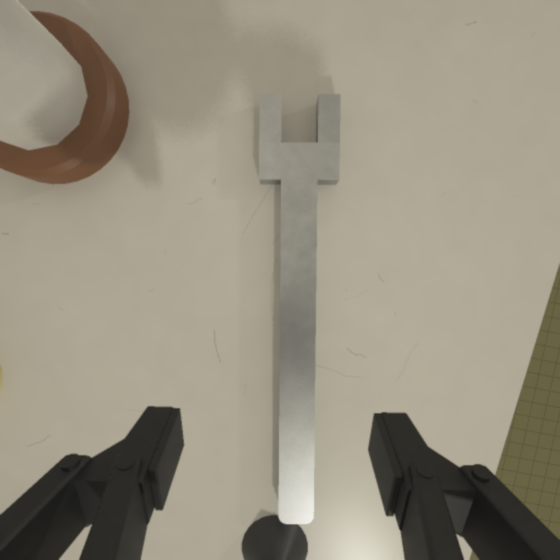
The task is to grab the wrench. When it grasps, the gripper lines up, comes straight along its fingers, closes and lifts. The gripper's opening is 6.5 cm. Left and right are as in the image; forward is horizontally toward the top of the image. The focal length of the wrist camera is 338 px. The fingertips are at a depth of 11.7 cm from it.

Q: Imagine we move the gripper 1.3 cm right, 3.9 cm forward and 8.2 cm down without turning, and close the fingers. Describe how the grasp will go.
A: It's held firmly, and lifts cleanly.

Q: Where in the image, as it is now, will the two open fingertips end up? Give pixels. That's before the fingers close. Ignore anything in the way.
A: (244, 294) and (355, 297)

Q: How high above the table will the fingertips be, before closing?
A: 1.0 cm

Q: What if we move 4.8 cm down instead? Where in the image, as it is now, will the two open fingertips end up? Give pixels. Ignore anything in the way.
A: (211, 379) and (344, 383)

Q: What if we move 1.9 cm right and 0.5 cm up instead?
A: (235, 433) and (431, 438)

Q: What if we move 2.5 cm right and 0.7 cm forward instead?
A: (253, 405) and (441, 410)

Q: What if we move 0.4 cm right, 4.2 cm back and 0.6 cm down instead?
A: (198, 532) and (375, 536)

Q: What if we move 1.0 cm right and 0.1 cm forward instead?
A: (212, 423) and (400, 428)

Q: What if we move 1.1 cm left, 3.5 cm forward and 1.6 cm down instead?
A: (165, 319) and (332, 323)
